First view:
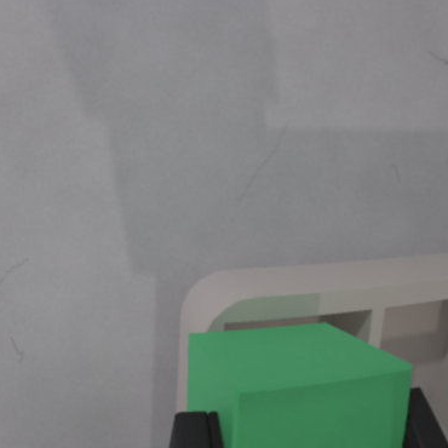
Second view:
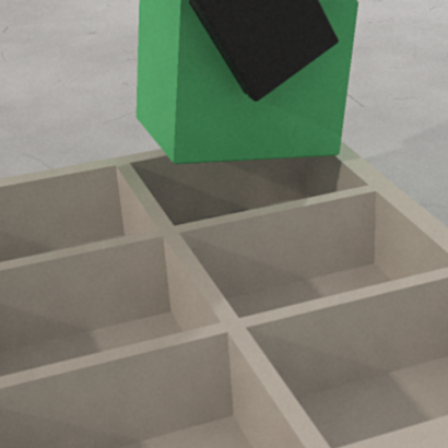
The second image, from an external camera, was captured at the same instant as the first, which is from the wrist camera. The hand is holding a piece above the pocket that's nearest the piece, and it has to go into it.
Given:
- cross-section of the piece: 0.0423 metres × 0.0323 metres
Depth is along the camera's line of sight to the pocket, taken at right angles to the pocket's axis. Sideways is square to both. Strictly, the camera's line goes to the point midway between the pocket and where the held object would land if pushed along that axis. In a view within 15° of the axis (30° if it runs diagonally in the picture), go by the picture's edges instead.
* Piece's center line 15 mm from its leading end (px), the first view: (276, 441)
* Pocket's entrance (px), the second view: (245, 173)
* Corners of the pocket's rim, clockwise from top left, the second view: (129, 162), (304, 130), (369, 185), (174, 225)
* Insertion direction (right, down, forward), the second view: [0.03, 0.85, 0.52]
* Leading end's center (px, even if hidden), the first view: (254, 415)
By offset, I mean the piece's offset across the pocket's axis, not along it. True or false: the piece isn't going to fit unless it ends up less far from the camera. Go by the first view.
False
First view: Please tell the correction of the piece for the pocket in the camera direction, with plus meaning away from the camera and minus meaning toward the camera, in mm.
+8.0 mm
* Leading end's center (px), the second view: (235, 137)
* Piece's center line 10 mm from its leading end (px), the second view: (238, 98)
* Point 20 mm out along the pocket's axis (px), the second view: (241, 94)
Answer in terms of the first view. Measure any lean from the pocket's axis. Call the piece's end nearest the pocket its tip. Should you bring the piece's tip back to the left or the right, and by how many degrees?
The right, 4°
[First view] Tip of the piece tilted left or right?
Left
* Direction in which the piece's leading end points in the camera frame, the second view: [-0.09, 0.88, 0.46]
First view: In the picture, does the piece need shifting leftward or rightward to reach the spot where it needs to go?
It needs shifting rightward.
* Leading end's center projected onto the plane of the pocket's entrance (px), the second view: (236, 155)
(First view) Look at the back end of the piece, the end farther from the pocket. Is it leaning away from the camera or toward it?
Toward it
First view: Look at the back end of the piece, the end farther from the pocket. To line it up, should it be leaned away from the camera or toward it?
Away
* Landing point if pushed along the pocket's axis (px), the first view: (248, 406)
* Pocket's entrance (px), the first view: (292, 407)
